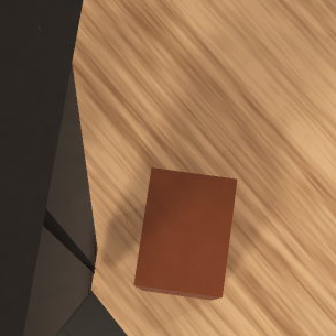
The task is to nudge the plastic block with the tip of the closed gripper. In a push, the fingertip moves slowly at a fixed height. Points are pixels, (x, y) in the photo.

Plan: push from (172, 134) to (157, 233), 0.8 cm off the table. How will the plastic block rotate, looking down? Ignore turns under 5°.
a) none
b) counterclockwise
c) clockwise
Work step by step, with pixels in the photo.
In the photo, it goes mostly down.
The center of mass is at (184, 241). Projected to the push's height, it's at (183, 246).
The push's line passes left of the center of mass.
Pushing down, left of the center of mass, turns it counterclockwise.
Answer: b
